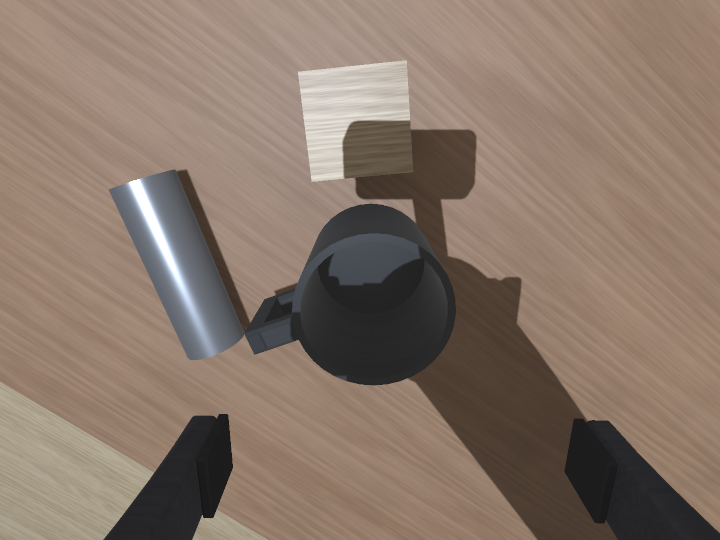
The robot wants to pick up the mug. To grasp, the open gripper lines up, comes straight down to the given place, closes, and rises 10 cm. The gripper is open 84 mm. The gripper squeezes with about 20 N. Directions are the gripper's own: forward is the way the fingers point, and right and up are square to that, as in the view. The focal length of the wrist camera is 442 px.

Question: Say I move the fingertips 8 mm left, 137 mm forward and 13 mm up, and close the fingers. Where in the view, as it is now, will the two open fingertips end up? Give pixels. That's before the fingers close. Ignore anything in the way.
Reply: (287, 251) and (443, 252)

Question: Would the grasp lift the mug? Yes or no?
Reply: Yes

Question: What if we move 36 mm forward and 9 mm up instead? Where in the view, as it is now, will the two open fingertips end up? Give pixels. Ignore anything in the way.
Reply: (261, 343) and (522, 347)

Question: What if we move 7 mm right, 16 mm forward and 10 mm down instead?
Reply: (272, 435) and (561, 438)

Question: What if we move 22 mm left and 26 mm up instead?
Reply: (129, 346) and (490, 351)

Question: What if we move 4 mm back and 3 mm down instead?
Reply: (227, 461) and (572, 465)

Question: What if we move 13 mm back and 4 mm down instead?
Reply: (216, 495) and (591, 500)

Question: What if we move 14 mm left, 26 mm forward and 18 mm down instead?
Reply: (214, 434) and (478, 437)

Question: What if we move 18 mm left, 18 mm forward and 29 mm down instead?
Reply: (197, 480) and (471, 484)

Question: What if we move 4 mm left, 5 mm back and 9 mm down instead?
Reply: (211, 486) and (556, 490)
